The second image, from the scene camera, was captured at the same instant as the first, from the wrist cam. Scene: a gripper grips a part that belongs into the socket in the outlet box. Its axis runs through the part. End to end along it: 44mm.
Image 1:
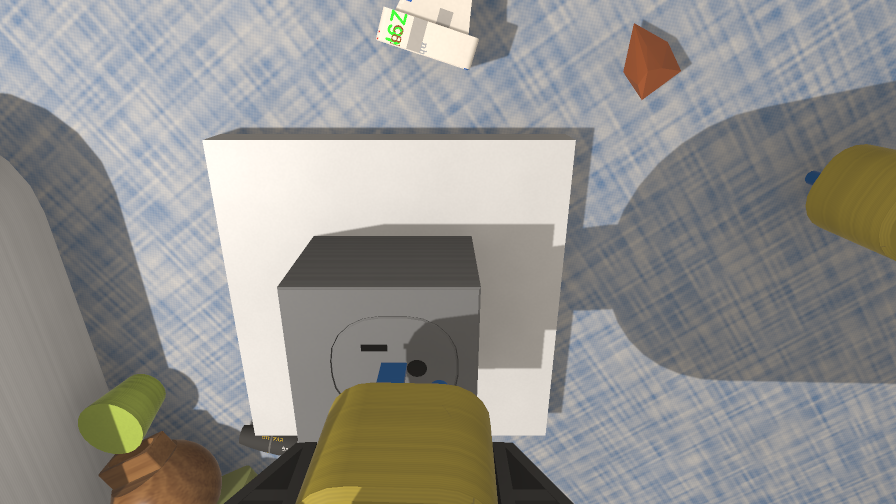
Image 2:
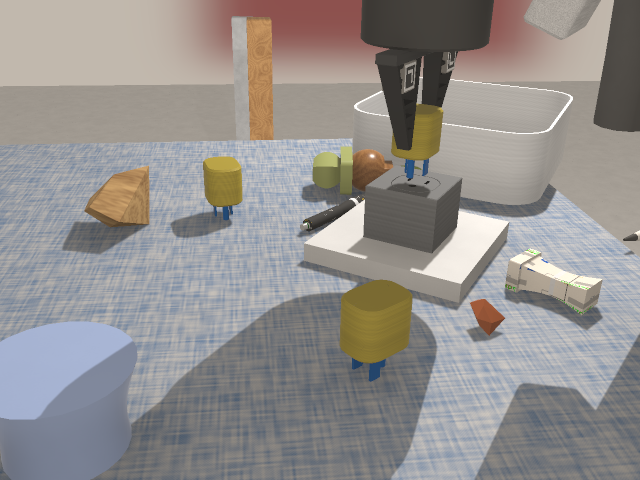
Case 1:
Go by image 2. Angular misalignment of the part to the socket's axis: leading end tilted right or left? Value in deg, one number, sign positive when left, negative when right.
1
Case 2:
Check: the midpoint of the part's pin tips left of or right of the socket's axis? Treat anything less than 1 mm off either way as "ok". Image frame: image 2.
Left
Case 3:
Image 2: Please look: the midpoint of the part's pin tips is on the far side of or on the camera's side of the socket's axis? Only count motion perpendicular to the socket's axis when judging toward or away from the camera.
Camera's side
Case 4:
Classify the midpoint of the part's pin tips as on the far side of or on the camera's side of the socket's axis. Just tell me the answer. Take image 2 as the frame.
Camera's side
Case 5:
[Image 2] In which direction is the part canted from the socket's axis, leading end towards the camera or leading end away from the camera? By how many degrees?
Towards, 2°
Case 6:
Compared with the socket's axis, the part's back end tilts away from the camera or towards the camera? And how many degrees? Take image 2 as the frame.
Away, 2°
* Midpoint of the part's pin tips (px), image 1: [415, 386]
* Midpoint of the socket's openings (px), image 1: [394, 368]
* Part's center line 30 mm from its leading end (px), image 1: [403, 483]
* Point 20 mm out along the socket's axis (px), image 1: [387, 421]
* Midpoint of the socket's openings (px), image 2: [415, 183]
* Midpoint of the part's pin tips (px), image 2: [413, 175]
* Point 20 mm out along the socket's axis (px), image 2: [418, 154]
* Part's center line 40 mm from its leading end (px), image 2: [418, 115]
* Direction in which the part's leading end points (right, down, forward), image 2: [-0.03, 0.92, 0.40]
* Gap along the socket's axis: 7 mm
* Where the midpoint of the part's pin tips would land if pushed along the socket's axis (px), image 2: [412, 185]
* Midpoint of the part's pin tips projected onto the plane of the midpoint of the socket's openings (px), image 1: [417, 368]
